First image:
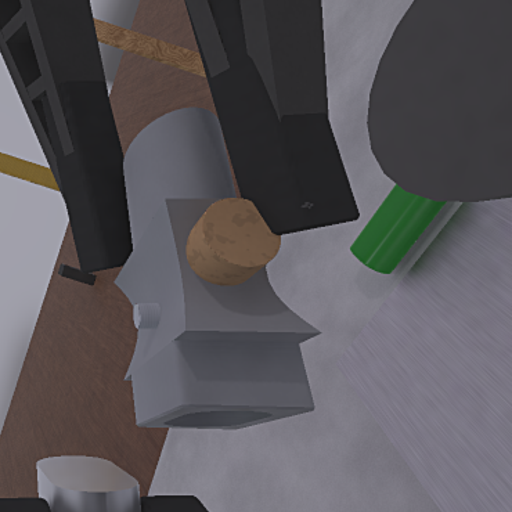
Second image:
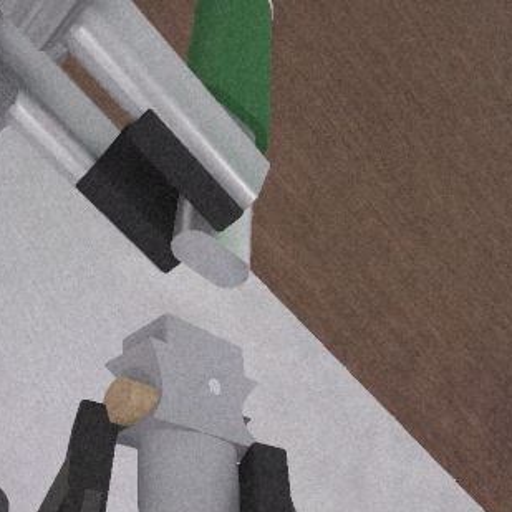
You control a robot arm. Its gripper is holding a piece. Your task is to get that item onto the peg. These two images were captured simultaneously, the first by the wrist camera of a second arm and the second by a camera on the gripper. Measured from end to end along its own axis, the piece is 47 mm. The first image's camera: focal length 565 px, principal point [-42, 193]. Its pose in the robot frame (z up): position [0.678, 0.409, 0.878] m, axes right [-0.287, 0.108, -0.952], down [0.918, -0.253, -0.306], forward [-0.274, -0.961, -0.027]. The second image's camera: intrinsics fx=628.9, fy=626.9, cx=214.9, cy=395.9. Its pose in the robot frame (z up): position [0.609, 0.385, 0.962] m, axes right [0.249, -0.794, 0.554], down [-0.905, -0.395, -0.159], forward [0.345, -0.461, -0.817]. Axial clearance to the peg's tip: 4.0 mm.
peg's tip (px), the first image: [83, 471]
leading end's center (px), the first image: [213, 419]
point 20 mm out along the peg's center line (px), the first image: [71, 312]
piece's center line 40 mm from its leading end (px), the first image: [174, 187]
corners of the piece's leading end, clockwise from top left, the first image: [135, 427], [183, 406], [319, 410], [237, 429]
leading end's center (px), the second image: [183, 343]
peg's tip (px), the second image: [211, 260]
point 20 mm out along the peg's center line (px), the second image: [204, 325]
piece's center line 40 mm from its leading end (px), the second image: [191, 495]
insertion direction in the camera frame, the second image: [0.06, -0.81, 0.59]
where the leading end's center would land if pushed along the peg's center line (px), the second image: [185, 332]
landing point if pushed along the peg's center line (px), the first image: [217, 448]

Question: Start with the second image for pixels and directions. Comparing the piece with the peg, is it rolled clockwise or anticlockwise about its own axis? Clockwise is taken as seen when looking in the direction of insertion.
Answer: clockwise

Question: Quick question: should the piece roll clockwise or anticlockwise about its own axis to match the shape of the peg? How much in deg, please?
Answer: anticlockwise, 5 deg

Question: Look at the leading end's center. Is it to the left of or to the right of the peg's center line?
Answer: left

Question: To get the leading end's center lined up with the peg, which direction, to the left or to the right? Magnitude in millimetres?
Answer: right, 4.4 mm

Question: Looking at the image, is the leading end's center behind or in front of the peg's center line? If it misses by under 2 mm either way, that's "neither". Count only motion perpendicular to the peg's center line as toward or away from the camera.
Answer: behind

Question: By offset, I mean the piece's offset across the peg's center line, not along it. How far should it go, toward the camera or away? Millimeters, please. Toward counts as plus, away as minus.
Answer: +25.4 mm

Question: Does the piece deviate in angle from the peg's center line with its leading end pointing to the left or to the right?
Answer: left

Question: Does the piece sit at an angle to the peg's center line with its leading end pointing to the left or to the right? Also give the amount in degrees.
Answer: left, 8 deg

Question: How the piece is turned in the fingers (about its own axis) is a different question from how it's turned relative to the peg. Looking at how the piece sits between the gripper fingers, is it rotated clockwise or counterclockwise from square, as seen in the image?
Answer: Clockwise

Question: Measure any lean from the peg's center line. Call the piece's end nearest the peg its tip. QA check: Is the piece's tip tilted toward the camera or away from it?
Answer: The tip is tilted 11° toward the camera.

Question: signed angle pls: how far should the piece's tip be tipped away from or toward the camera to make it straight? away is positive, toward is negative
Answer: +11°

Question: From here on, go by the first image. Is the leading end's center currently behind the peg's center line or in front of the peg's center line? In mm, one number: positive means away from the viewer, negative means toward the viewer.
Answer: 18.3

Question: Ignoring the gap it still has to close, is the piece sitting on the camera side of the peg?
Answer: No
